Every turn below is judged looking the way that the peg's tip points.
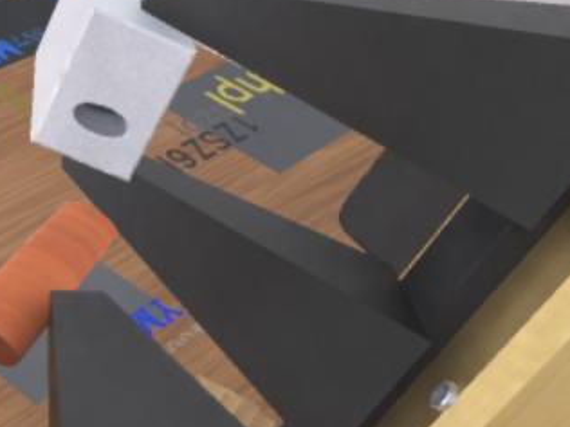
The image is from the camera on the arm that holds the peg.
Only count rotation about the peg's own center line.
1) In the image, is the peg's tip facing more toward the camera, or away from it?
Away
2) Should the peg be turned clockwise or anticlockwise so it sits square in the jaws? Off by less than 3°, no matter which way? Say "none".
Anticlockwise
